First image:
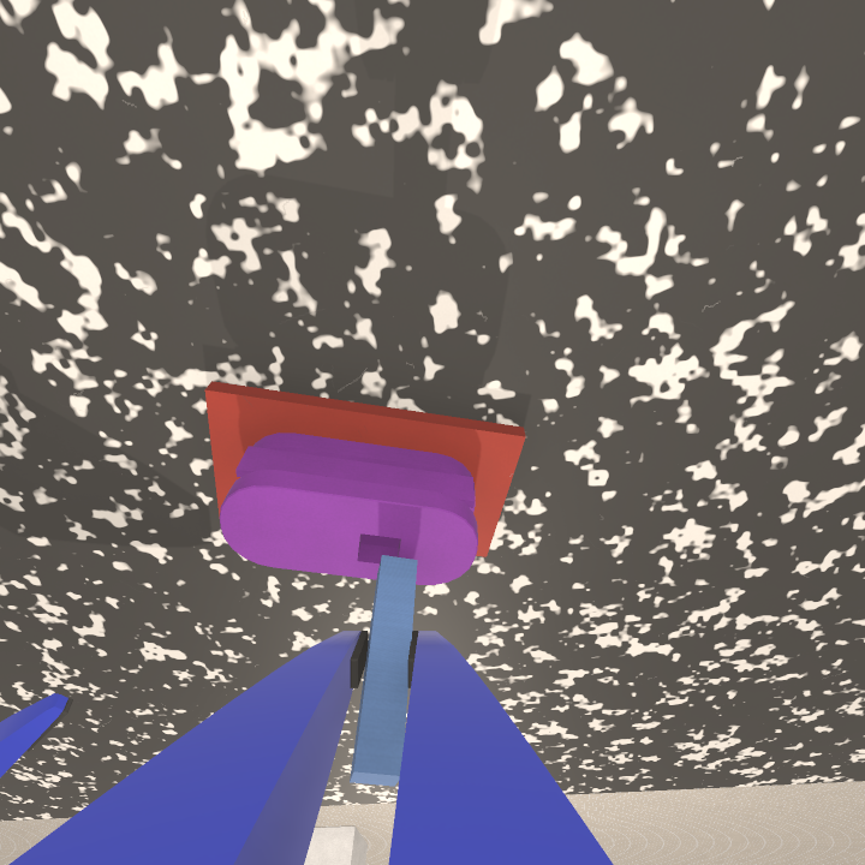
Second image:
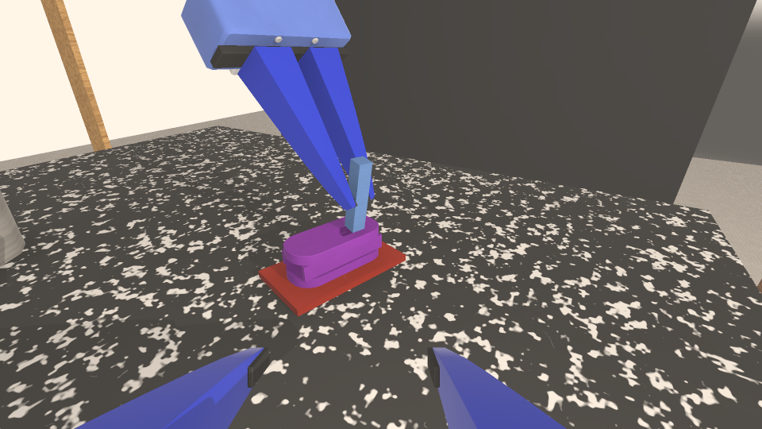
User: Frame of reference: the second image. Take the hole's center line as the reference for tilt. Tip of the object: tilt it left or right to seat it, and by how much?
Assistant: Right by 6°

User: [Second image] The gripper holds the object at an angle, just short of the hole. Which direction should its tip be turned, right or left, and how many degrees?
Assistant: Right, 6 degrees

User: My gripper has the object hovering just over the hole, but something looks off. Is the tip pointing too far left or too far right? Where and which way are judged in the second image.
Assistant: Too far left.

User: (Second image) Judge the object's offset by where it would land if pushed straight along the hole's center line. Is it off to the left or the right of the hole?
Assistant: right

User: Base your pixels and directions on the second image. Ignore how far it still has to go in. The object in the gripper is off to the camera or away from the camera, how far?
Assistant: Away from the camera, 1.0 mm.

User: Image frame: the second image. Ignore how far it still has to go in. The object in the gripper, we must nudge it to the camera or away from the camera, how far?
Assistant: To the camera, 1.0 mm.

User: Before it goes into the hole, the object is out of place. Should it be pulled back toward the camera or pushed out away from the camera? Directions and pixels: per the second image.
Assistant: Pulled back

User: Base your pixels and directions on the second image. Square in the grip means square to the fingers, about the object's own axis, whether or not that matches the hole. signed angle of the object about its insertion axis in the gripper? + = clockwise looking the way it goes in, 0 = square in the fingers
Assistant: +12°

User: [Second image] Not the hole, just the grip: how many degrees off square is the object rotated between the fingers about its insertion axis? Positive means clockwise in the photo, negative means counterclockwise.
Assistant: 12°

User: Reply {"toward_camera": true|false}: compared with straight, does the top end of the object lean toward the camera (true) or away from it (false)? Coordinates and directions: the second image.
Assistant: {"toward_camera": true}

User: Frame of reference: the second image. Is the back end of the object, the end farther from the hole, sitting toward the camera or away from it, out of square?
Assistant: Toward the camera

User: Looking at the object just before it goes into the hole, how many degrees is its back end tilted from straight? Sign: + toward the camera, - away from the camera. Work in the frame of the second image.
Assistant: +8°
